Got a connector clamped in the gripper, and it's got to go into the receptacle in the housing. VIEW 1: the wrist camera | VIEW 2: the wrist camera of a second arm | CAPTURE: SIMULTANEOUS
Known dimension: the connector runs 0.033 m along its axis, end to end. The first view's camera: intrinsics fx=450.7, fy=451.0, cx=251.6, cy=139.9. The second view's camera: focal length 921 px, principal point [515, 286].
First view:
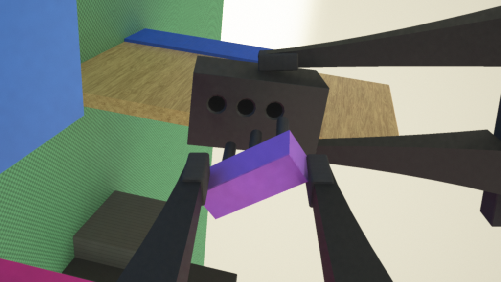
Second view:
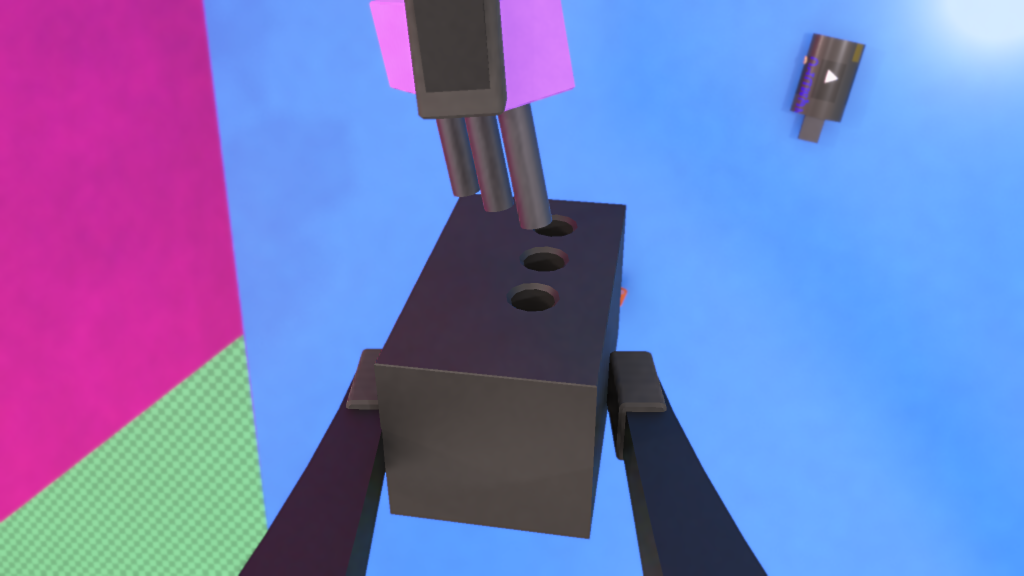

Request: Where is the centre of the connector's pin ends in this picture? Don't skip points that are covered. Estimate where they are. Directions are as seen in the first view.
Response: [256, 134]
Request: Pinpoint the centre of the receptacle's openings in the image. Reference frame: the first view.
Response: [245, 107]
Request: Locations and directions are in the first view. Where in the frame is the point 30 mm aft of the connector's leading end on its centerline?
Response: [250, 183]
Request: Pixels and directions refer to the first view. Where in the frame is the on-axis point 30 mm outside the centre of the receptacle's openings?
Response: [249, 136]
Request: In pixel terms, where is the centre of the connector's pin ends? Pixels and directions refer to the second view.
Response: [499, 206]
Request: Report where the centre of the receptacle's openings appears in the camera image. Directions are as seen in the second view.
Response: [544, 258]
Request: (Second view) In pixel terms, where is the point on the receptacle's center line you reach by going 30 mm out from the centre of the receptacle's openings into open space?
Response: [545, 85]
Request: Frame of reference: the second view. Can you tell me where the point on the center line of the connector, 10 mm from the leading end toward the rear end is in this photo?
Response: [486, 145]
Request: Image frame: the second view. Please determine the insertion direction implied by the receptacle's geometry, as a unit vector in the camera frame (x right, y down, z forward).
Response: [0.01, 0.85, 0.53]
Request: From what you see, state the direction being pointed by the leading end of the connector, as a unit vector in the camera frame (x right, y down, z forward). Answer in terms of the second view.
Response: [0.19, 0.90, 0.40]
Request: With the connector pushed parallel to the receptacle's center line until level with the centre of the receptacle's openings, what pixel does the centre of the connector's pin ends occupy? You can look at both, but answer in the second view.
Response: [500, 269]
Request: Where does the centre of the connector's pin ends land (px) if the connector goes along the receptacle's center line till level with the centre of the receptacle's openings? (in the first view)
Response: [254, 123]
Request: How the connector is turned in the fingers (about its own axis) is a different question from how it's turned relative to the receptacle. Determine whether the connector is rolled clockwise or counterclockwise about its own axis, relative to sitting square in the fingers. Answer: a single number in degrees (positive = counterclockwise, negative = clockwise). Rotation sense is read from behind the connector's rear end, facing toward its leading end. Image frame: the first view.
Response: 32
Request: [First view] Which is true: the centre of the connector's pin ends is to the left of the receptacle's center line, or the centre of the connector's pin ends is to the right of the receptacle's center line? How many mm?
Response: Right, 3 mm
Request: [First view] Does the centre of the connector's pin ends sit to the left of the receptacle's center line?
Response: No
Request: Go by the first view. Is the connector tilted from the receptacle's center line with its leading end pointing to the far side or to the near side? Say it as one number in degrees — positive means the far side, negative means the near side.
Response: -10
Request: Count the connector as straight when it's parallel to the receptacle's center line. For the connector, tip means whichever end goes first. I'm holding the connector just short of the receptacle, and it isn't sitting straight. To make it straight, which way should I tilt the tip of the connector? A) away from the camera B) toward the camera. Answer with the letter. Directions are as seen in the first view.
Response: A
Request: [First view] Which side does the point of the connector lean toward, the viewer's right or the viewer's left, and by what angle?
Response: The viewer's right, 9°
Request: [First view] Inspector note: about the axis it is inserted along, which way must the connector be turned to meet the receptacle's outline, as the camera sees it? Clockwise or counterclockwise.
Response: clockwise
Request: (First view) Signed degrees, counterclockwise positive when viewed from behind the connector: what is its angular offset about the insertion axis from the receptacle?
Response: +39
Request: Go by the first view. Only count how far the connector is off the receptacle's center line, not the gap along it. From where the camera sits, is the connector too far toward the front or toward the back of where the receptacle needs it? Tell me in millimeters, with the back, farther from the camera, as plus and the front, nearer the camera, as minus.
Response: +8 mm
